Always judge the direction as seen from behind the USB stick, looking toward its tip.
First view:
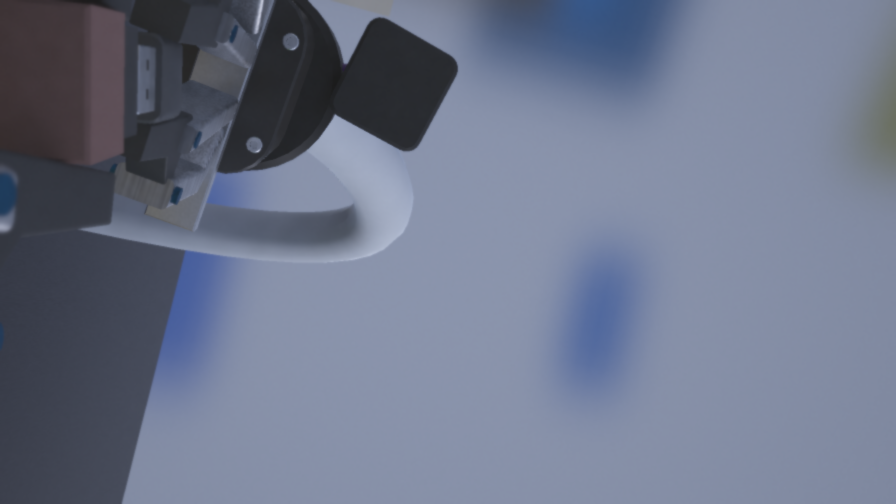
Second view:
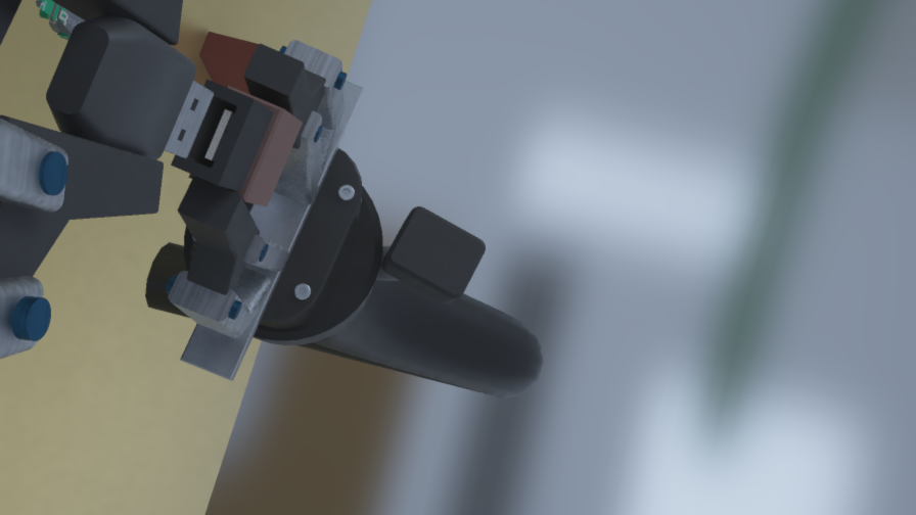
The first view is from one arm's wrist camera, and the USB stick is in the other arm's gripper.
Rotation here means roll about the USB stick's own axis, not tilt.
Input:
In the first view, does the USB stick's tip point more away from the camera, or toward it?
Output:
Toward
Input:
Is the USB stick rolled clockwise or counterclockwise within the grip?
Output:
Clockwise
